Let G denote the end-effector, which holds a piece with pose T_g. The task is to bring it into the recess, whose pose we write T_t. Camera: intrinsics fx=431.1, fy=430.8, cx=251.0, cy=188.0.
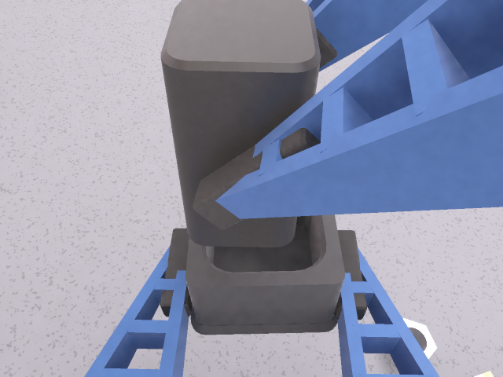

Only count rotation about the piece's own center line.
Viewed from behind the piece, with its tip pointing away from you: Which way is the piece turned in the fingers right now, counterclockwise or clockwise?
counterclockwise
